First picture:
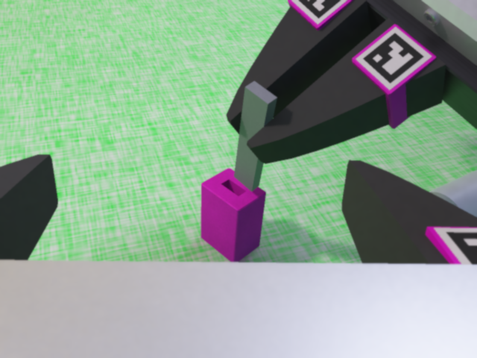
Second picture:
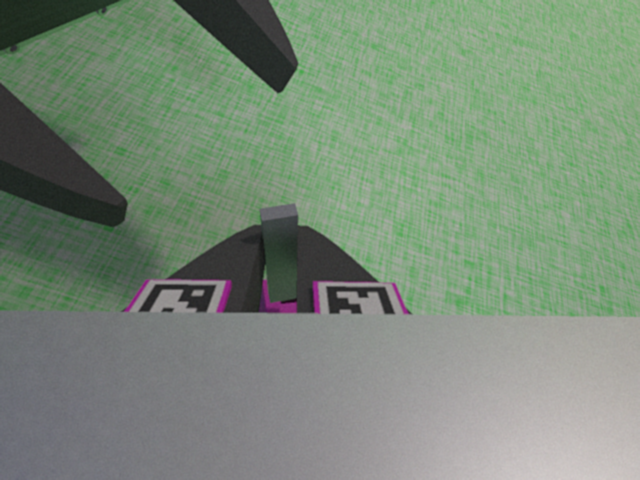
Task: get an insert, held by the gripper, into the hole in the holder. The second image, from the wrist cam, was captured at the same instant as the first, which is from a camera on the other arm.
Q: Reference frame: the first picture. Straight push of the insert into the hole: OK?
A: No. Swing the insert's tail end 2 degrees left and 15 degrees farther from the camera, pivoting on its bottom. Shift the insert 4.8 mm left and 2.9 mm farther from the camera. Then push it straight in.
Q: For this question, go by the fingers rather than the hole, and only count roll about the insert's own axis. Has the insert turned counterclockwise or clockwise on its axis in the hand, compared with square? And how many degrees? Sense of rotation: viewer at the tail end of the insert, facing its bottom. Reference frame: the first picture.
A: Counterclockwise, 13 degrees
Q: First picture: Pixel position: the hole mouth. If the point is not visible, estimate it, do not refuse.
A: [233, 187]
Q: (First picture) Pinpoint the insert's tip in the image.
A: [246, 181]
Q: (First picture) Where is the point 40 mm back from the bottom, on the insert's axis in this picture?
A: [258, 108]
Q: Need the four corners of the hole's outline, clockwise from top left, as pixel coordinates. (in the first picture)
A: [220, 183], [228, 179], [246, 191], [238, 196]
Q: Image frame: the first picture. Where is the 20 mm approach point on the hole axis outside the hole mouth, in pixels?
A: [236, 146]
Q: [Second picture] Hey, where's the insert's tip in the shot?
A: [282, 295]
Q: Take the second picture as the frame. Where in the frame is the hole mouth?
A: [292, 297]
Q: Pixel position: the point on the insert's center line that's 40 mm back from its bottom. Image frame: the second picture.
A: [279, 227]
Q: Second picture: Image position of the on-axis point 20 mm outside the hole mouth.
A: [306, 276]
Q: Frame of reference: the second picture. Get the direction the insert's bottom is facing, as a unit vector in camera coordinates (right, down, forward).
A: [-0.04, 0.58, 0.81]
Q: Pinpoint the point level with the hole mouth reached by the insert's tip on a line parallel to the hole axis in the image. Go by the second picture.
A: [278, 301]
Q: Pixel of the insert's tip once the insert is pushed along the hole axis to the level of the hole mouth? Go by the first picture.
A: [245, 193]
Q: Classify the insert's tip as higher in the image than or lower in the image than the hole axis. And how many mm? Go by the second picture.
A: Lower, 2.1 mm
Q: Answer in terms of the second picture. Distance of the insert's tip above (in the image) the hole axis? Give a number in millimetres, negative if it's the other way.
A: -2.1
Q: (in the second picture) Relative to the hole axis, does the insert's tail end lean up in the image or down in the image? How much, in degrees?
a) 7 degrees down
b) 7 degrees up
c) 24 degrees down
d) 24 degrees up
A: b
